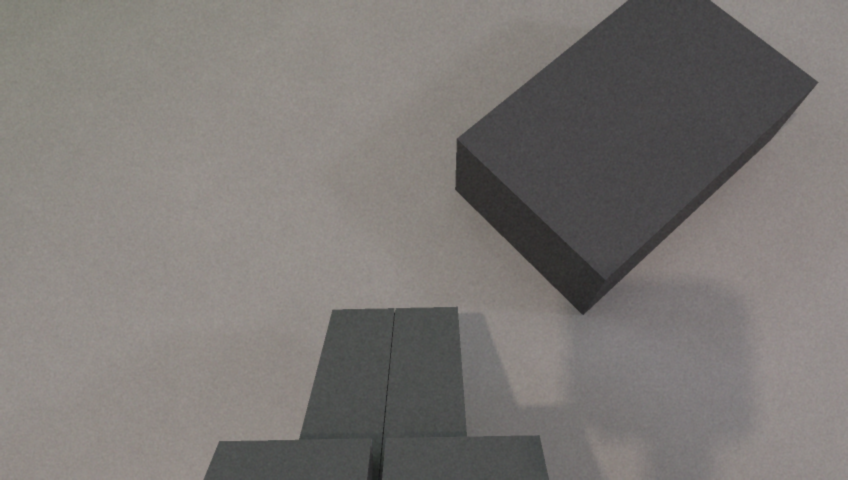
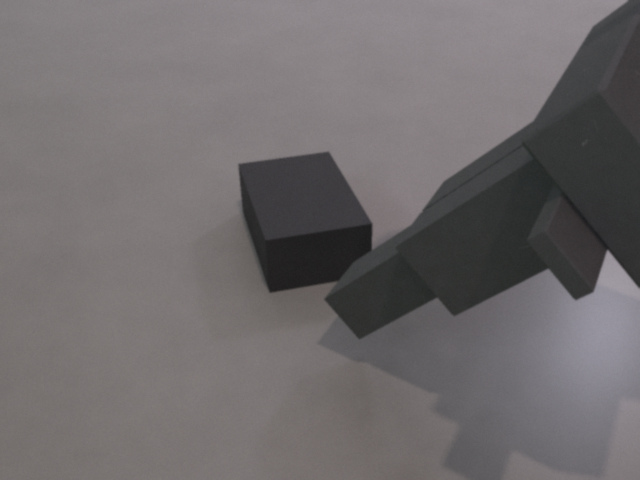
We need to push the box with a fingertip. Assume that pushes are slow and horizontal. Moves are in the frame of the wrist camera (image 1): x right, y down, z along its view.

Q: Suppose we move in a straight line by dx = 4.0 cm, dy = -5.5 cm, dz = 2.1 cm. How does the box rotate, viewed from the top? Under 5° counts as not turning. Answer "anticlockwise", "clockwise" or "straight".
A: clockwise
